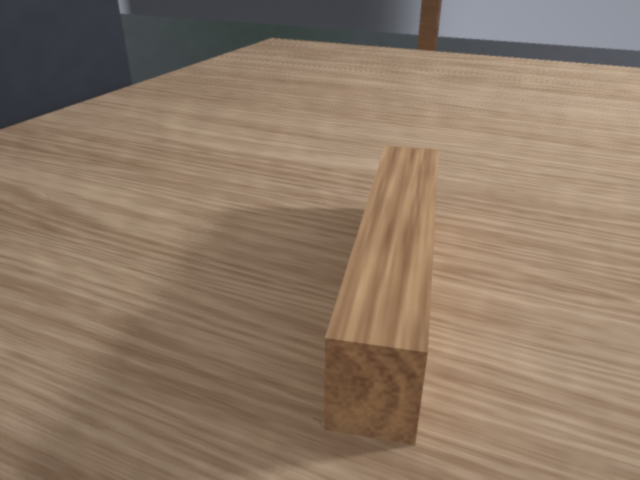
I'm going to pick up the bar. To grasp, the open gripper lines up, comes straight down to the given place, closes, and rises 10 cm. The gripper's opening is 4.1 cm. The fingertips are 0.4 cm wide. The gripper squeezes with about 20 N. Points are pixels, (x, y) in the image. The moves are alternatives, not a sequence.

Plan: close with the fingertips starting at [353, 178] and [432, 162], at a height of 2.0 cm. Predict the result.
It slips out as the fingers close.

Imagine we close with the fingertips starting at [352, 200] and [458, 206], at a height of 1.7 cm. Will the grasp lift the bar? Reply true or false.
true

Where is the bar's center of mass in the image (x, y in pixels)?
[395, 254]

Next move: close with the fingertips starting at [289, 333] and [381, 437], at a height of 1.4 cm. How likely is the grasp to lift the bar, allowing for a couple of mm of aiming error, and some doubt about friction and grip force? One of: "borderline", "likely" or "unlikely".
unlikely

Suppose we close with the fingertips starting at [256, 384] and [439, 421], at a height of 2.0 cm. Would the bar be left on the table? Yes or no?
Yes

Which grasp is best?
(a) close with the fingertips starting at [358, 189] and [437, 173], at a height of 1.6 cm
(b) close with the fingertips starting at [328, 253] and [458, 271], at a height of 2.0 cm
(b)

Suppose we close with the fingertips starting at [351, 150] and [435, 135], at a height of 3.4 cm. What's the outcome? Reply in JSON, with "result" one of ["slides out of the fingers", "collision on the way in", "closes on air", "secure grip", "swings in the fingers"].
{"result": "closes on air"}

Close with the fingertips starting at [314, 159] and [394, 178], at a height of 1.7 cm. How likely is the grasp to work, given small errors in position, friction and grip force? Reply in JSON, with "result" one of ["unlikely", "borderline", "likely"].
{"result": "unlikely"}

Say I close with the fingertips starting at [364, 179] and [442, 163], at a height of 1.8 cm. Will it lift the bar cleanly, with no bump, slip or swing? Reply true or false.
false
